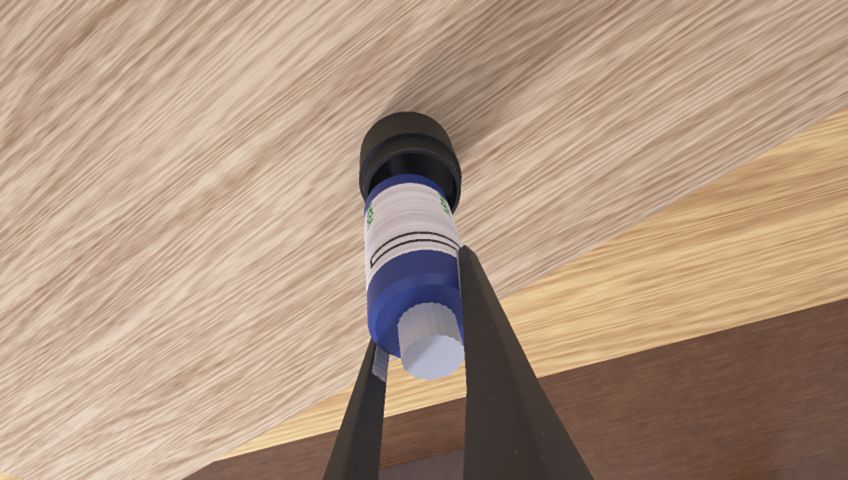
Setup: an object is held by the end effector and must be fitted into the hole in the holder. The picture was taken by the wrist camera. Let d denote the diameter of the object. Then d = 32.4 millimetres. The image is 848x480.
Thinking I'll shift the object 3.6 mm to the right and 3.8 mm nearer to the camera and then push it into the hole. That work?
Yes. It's already straight, so go ahead.

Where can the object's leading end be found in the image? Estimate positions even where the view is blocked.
(405, 209)

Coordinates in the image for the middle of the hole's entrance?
(412, 194)

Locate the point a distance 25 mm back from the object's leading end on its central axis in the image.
(412, 245)

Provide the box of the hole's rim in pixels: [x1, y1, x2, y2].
[368, 152, 457, 232]

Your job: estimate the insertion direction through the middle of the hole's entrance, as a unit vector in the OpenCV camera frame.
[-0.10, -0.55, 0.83]

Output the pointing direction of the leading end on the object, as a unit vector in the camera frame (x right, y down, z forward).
[-0.12, -0.54, 0.83]

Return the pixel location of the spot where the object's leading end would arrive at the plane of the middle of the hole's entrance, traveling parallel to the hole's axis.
(405, 204)

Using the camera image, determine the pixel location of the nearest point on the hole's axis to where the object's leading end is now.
(413, 200)

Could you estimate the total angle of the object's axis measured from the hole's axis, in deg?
1.5
